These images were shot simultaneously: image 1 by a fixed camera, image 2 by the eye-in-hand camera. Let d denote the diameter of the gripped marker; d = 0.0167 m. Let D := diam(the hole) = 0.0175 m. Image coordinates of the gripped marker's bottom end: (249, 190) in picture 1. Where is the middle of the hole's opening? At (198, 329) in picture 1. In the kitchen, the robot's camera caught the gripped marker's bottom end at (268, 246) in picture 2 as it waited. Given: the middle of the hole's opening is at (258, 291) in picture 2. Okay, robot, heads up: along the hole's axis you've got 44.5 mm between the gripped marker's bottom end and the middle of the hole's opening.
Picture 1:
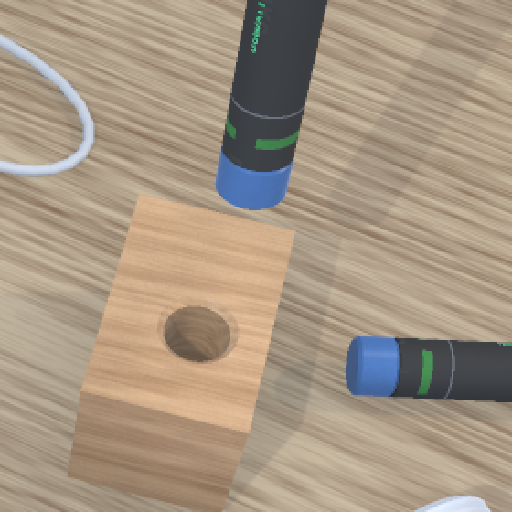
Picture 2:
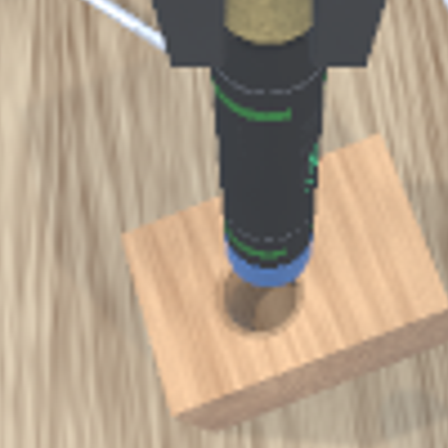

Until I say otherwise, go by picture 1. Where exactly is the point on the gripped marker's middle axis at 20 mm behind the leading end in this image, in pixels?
(263, 119)
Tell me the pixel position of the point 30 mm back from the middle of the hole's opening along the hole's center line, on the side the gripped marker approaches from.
(216, 257)
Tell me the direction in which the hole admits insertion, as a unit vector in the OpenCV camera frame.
[-0.05, 0.49, 0.87]
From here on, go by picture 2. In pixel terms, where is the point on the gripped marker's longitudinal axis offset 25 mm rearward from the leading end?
(268, 197)
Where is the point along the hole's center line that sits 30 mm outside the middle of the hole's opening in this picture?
(231, 263)
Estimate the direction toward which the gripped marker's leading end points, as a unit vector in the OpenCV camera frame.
[0.00, 0.55, 0.84]
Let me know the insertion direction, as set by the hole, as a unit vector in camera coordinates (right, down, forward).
[0.18, 0.43, 0.88]
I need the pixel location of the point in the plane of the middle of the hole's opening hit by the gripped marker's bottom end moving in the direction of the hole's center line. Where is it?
(304, 290)
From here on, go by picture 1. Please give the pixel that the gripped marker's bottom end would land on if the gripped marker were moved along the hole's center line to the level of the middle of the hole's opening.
(219, 302)
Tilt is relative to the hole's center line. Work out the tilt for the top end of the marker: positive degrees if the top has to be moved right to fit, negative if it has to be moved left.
+3°
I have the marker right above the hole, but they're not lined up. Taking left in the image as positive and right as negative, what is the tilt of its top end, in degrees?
3°
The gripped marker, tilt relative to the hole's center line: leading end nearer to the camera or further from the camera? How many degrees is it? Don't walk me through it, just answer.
12° nearer
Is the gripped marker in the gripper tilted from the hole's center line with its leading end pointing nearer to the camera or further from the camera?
Nearer
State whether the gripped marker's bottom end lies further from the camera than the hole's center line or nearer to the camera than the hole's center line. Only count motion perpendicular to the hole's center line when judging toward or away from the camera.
Further
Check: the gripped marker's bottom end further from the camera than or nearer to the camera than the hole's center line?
Further
